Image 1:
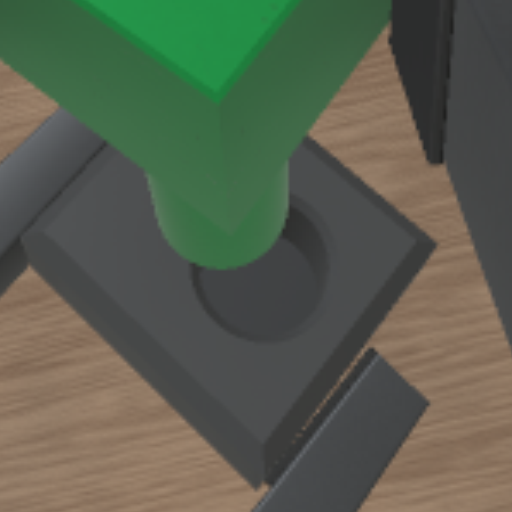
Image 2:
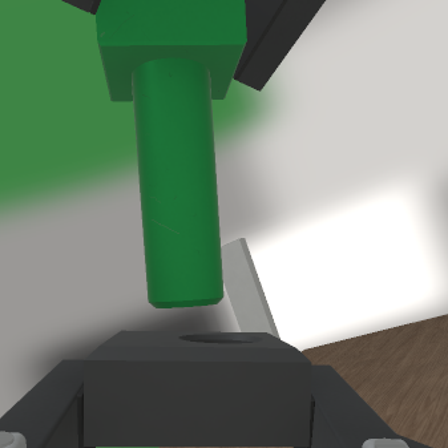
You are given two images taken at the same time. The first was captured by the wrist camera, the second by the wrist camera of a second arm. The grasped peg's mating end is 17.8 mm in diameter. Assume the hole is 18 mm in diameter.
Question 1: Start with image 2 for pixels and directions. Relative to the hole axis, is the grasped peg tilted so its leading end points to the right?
yes
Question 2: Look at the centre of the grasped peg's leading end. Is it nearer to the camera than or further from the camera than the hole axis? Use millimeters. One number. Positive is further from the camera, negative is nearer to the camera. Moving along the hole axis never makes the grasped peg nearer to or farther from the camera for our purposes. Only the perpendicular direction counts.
0.0
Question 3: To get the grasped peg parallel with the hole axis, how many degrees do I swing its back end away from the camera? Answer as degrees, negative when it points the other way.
+1
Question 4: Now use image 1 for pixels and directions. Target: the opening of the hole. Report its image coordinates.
(264, 262)
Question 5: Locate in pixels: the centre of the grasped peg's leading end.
(221, 204)
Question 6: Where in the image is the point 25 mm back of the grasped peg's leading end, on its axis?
(214, 133)
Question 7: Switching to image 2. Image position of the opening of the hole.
(221, 338)
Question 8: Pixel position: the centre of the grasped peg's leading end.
(186, 305)
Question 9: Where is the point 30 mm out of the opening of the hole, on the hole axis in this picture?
(224, 209)
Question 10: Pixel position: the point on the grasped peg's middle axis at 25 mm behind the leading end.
(179, 197)
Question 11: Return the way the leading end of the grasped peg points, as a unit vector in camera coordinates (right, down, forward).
[0.06, 0.99, 0.08]
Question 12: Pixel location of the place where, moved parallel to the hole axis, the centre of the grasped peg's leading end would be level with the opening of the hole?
(186, 337)
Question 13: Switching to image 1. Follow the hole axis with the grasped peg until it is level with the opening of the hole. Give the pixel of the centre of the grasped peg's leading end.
(220, 219)
